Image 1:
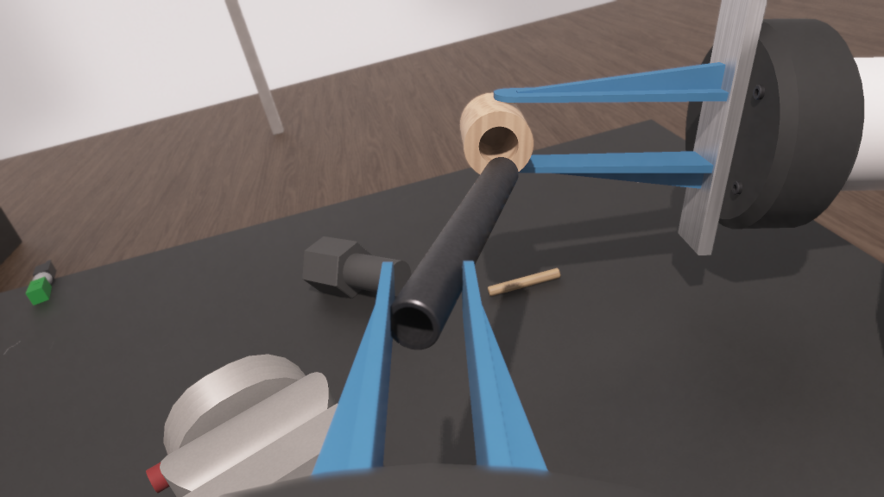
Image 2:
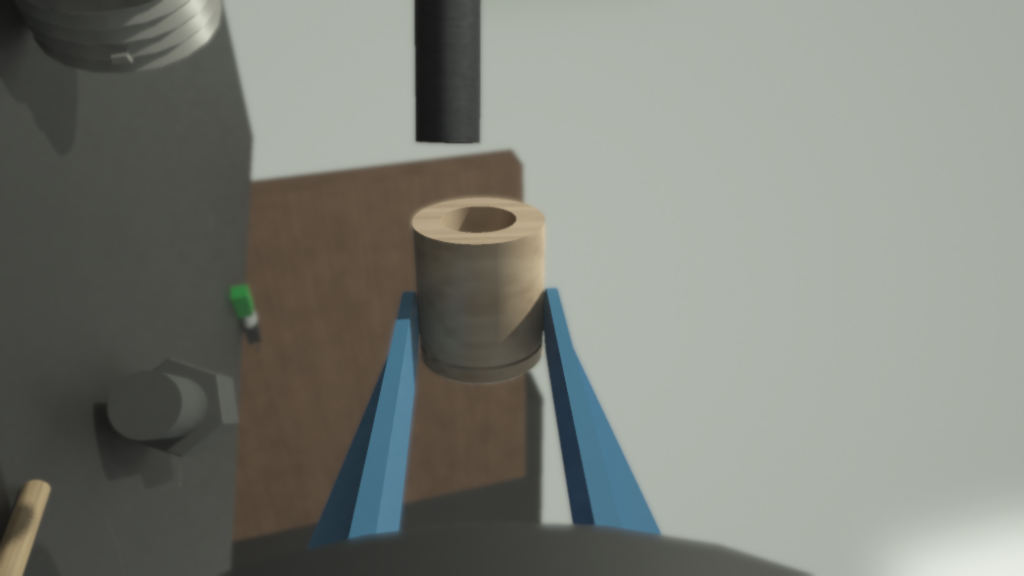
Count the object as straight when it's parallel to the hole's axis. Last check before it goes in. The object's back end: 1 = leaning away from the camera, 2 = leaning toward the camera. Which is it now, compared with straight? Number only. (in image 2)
1

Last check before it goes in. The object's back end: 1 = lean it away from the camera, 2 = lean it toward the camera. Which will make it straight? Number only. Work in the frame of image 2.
2

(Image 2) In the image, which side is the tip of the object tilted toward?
Left

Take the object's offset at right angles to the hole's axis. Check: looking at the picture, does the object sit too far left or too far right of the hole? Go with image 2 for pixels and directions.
Too far left
